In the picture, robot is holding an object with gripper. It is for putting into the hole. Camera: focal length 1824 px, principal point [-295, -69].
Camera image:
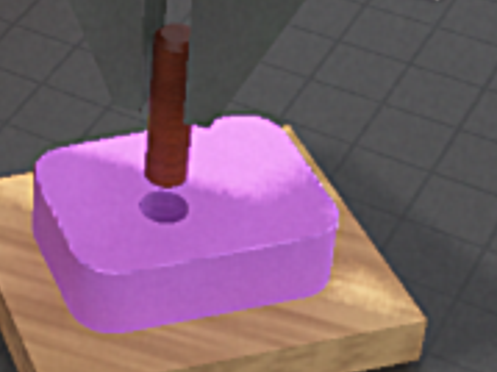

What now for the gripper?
It's lined up and straight, so guide it straight in.
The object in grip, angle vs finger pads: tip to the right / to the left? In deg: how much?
0°
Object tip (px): [165, 178]
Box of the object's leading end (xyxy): [149, 168, 181, 188]
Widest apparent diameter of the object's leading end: 32 px
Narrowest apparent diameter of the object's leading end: 20 px
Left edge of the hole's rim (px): [139, 204]
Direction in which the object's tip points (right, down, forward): [0.07, 0.83, 0.55]
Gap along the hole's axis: 9 mm
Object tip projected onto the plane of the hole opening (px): [163, 206]
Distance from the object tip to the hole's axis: 0 mm
